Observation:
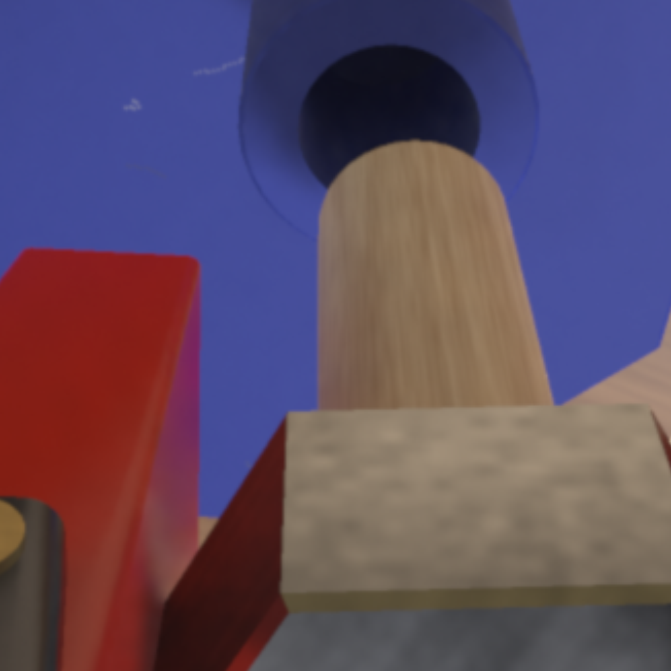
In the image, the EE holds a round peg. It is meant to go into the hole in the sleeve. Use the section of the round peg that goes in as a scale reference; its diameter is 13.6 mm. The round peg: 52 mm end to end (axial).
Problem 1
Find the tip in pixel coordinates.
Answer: (413,227)

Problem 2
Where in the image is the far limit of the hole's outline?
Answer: (397,209)

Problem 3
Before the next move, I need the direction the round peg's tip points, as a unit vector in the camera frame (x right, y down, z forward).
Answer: [-0.02, -0.51, 0.86]

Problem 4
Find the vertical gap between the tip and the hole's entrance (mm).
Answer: 10.0 mm

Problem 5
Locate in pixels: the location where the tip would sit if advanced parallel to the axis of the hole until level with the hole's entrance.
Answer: (406,163)

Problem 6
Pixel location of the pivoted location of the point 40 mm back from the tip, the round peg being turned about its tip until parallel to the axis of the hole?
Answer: (456,643)

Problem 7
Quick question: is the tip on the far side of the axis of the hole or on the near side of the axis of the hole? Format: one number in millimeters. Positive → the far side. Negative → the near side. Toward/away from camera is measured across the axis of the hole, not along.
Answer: 3.0

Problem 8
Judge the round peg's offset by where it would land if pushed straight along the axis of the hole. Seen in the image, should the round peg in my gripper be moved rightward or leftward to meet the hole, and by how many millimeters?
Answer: Leftward, 1.1 mm

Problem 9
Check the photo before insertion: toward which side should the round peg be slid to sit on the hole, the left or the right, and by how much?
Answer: The left, 1.1 mm

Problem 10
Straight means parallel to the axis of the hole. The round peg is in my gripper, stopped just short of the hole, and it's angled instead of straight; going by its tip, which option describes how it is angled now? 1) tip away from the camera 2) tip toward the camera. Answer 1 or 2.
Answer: 1
